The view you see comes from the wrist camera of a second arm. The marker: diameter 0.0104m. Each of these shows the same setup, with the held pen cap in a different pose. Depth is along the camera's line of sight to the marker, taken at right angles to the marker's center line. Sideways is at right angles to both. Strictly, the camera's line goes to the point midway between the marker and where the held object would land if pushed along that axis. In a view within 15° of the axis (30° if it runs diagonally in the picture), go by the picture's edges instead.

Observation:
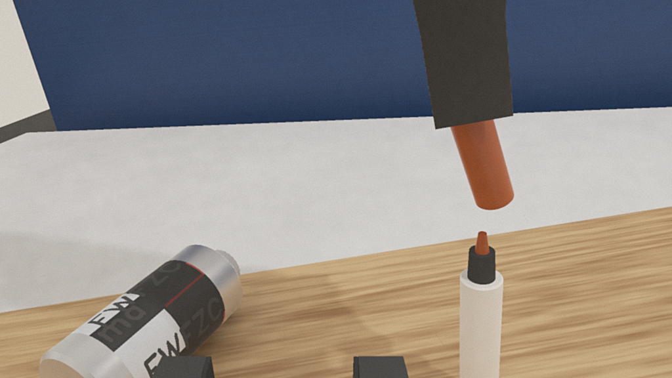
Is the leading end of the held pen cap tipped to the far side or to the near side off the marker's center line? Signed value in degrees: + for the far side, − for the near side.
14
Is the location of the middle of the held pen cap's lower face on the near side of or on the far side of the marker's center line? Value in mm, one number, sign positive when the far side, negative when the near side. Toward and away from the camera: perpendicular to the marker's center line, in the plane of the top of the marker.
2
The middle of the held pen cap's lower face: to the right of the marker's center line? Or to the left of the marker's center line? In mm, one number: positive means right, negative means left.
4
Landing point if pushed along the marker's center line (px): [493, 230]

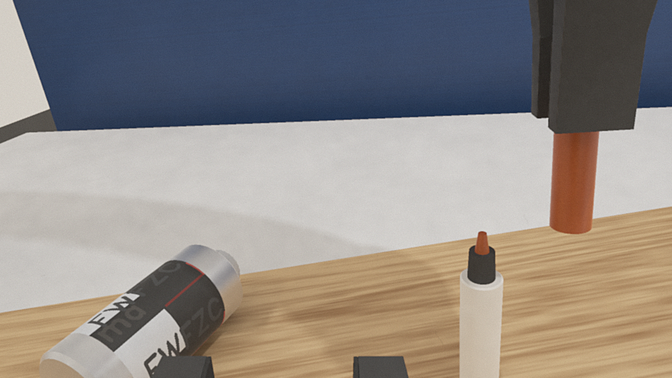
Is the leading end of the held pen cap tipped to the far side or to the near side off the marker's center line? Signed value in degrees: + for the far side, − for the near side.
-5
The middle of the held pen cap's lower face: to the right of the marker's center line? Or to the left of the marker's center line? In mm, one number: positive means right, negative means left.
29
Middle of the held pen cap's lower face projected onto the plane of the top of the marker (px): [569, 231]
